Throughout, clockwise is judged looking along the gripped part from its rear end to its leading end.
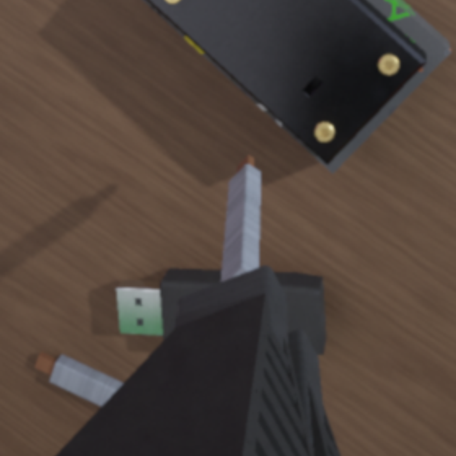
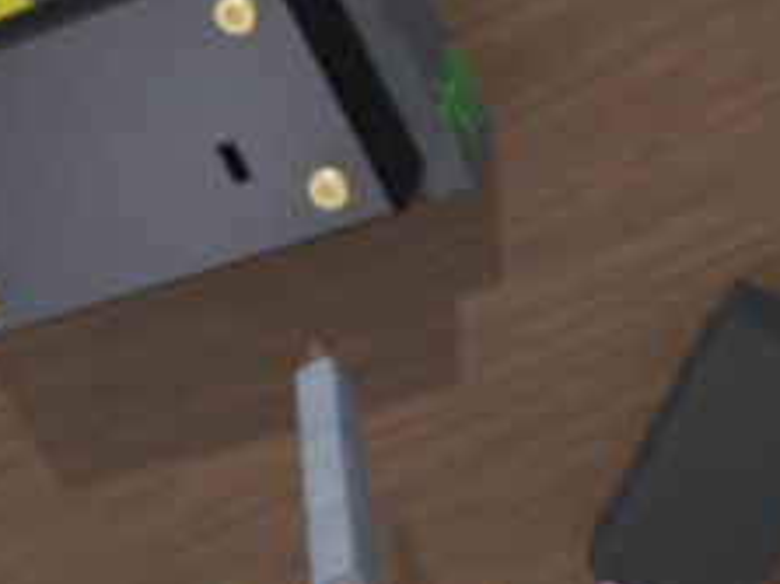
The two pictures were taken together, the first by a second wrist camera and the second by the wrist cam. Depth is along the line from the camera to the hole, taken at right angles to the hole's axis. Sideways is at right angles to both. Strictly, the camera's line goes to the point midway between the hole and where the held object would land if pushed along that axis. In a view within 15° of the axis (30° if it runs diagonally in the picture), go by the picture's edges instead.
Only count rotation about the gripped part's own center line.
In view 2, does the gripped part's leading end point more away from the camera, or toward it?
Away
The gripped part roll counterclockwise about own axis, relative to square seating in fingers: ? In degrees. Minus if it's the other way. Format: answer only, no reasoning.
26.7
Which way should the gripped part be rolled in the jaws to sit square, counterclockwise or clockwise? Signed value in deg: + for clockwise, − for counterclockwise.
26.7
